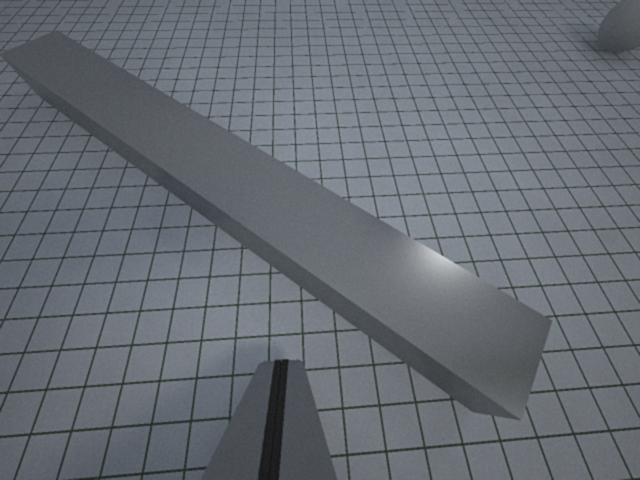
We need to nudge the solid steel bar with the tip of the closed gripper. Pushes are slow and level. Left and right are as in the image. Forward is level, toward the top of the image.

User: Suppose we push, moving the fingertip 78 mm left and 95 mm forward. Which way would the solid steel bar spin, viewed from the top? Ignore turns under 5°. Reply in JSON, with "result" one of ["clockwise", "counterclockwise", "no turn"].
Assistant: {"result": "no turn"}
